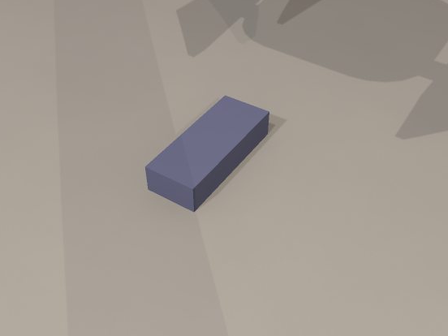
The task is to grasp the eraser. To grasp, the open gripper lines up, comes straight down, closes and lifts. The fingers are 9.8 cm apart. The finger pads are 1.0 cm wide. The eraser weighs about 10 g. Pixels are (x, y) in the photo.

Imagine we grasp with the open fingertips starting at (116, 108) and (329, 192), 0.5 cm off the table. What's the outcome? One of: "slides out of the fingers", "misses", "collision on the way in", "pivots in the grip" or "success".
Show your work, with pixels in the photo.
Way in: clear.
The fingers overlap it by 0.7 cm from their tips.
Width at the pads: 2.0 cm
Once gripped, the pads press on it head-on.
Weight: about 10 g
Center of mass: (210, 149), 0.3 cm horizontally from the middle of where it's gripped
The pads can hold that.
Answer: success
